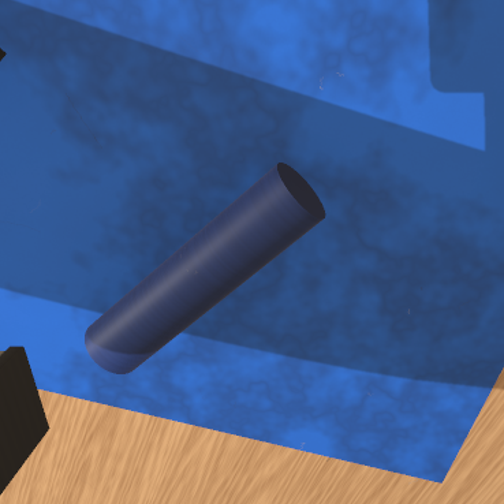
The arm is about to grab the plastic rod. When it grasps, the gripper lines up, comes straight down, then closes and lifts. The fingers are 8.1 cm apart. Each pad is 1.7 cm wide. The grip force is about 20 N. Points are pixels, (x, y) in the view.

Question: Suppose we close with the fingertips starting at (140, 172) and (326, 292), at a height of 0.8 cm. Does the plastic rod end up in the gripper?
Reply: Yes.
